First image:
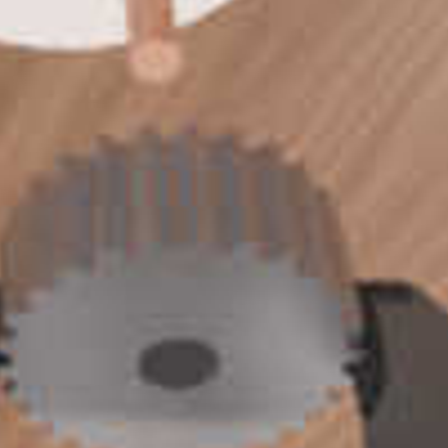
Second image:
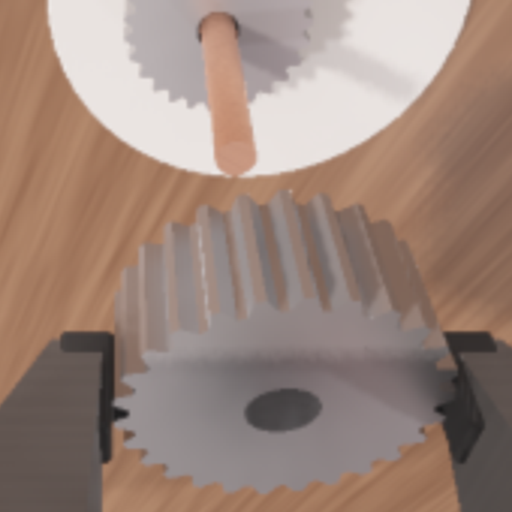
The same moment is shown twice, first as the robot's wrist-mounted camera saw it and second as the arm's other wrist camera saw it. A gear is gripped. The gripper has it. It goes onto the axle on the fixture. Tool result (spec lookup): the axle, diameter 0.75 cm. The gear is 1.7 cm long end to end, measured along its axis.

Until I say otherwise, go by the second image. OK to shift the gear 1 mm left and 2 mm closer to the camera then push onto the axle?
No. That move goes the wrong way. Shift the gear 1 mm left and 2 mm farther from the camera. Then slide it straight on.
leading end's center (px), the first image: (169, 253)
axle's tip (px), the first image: (155, 61)
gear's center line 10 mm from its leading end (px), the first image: (174, 315)
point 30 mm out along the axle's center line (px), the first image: (173, 211)
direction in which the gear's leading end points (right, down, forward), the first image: [-0.01, -0.76, 0.64]
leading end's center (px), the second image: (263, 304)
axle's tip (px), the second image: (236, 158)
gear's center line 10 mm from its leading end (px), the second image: (274, 363)
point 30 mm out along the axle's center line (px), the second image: (253, 283)
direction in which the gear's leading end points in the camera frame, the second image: [-0.03, -0.69, 0.72]
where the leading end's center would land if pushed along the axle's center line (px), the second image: (240, 151)
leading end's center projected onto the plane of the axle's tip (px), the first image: (149, 70)
